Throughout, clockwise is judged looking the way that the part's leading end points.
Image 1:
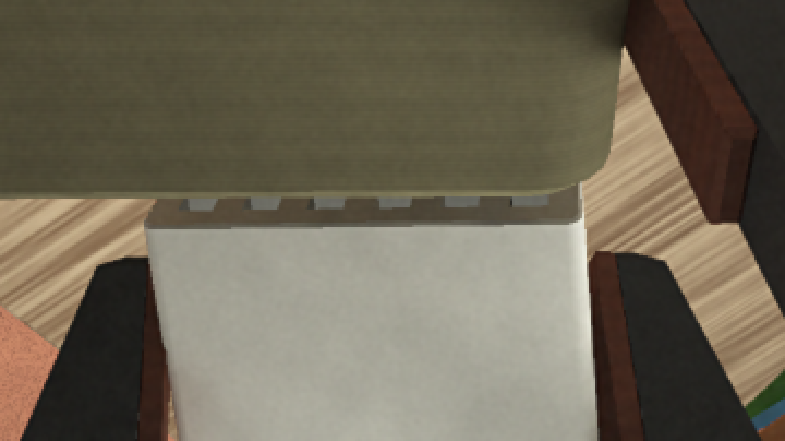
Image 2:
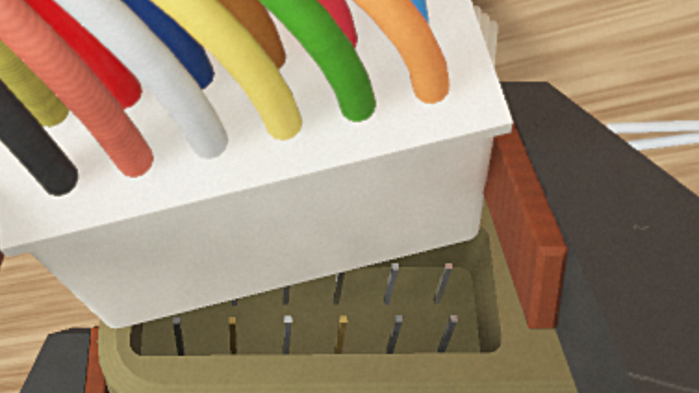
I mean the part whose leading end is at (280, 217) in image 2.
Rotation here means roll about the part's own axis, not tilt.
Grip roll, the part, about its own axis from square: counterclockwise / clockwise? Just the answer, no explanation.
counterclockwise
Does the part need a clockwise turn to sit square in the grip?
yes
